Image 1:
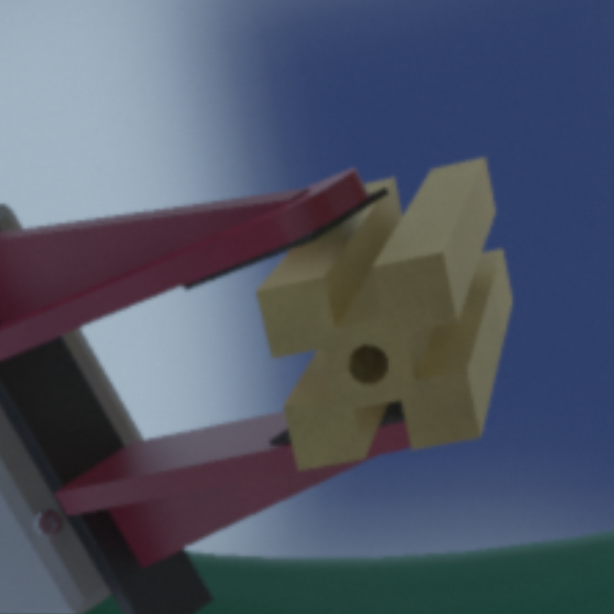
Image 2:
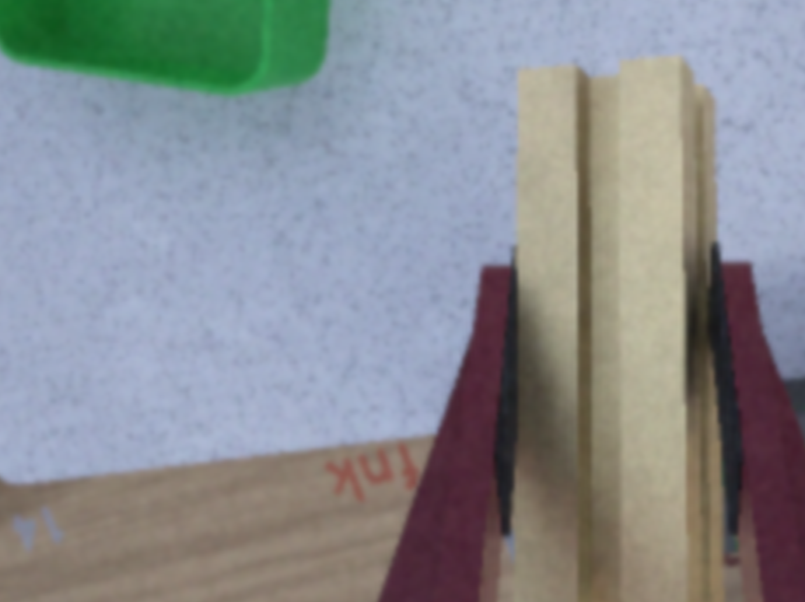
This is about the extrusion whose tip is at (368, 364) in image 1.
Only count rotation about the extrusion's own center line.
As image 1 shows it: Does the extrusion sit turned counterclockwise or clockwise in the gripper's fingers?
Clockwise
